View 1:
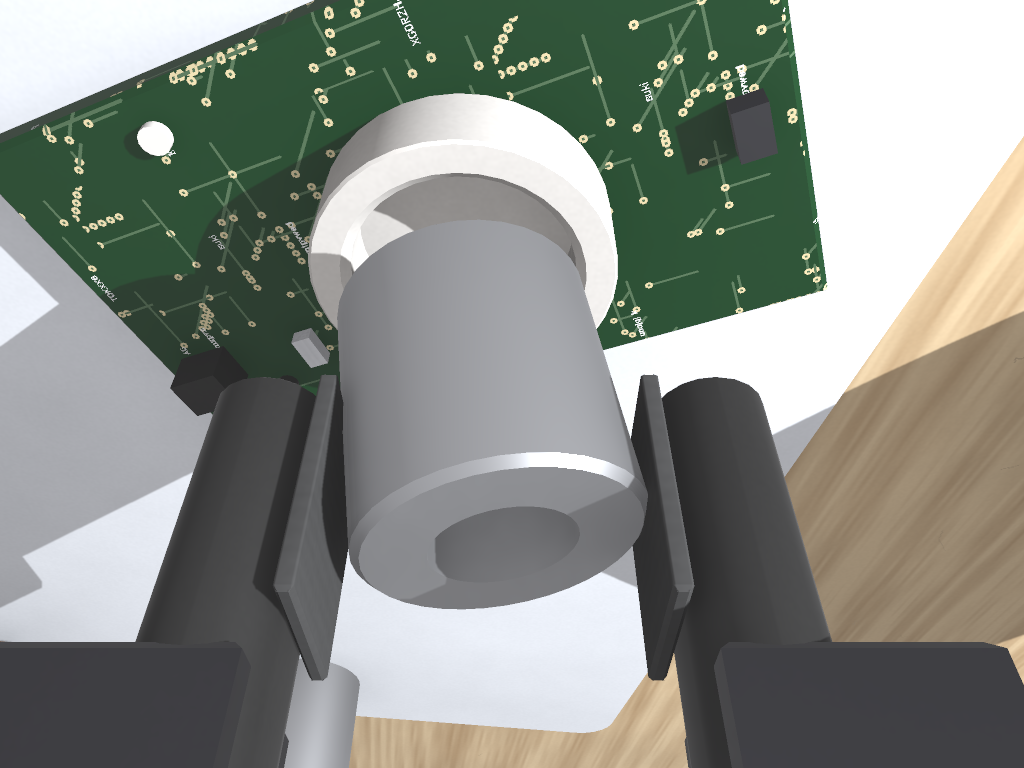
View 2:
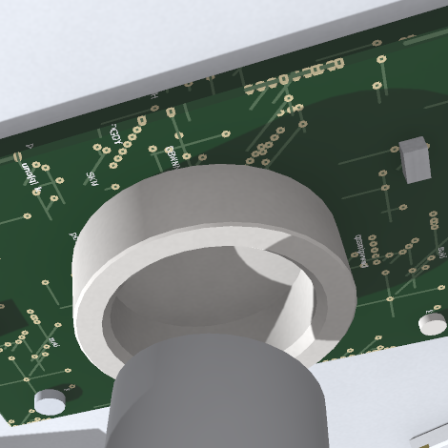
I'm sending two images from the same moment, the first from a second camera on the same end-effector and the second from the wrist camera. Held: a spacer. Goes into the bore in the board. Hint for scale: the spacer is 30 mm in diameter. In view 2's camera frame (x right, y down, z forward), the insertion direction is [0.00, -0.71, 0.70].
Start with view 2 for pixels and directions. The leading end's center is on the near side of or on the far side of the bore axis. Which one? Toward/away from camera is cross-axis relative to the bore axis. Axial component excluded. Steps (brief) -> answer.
View 2: leading end at (216, 406), bore at (213, 321)
View 1: leading end at (462, 316), bore at (463, 280)
Let g be the gap along the axis, d the offset away from view 2's camera, and s the offset to the right in view 2
s ≈ -1.5 mm
In view 2 it looks 11.9 mm out along the axis: 0.8 g + 0.61 d = 11.9
In view 1 it looks 4.3 mm out along the axis: 0.63 g - 0.74 d + 0.24 s = 4.3
Solving: g = 11.9 mm, d = 3.9 mm
Answer: far side
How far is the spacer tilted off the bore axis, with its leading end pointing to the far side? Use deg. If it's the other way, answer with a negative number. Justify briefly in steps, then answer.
If it were straight, the spacer would be seen about 58° from end-on
It's seen about 51° from end-on
Its rear end leans 58 - 51 = 7° to the near side, so its leading end points to the far side
Answer: 7
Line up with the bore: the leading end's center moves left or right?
right
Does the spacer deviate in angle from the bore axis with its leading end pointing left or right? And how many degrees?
8° right
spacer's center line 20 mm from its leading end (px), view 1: (487, 451)
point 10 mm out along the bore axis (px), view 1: (460, 330)
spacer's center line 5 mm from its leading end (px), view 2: (215, 435)
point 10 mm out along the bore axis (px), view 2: (222, 378)
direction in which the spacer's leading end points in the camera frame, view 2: [0.17, -0.63, 0.76]
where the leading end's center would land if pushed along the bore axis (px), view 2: (206, 338)
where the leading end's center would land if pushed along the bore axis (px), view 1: (466, 256)
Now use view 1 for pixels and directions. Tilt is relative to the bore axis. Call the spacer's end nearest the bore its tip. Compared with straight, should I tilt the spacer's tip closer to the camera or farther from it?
Farther from the camera.
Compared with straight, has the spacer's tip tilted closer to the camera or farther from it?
Closer to the camera.
